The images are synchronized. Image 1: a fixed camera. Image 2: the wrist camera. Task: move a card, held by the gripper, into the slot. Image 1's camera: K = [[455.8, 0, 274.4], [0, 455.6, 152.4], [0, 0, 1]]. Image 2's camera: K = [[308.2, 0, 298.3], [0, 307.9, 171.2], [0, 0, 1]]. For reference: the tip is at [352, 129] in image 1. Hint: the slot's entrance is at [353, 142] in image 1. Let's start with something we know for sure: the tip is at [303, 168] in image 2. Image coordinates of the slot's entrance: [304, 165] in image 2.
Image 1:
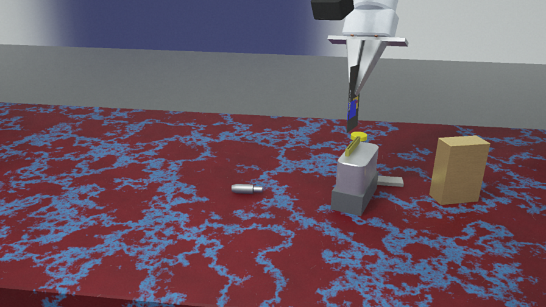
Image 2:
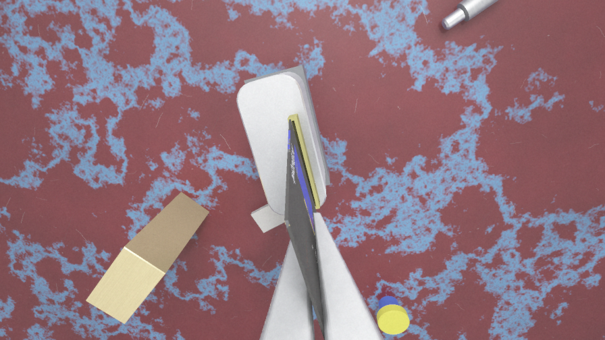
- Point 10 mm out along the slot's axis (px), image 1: [353, 135]
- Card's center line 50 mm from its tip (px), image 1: [354, 92]
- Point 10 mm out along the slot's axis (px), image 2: [303, 171]
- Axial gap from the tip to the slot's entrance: 21 mm
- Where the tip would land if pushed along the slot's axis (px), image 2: [305, 156]
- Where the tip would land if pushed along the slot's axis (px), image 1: [350, 143]
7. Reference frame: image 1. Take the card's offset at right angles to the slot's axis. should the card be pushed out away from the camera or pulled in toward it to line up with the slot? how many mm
pushed out away from the camera, 5 mm
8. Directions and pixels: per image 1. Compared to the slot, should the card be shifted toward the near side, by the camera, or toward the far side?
Toward the far side, 5 mm.
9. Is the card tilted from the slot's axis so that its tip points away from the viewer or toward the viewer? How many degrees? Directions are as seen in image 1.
Toward, 7°
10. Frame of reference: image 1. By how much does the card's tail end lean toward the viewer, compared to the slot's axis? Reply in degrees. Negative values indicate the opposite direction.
-7
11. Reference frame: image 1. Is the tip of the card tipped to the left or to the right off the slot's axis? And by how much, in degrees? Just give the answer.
Right, 1°
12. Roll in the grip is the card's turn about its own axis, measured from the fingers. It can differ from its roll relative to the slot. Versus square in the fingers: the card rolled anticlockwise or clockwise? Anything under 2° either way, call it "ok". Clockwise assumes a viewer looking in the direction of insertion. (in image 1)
Anticlockwise
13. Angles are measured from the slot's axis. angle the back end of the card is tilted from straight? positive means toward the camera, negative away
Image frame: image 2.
-5°
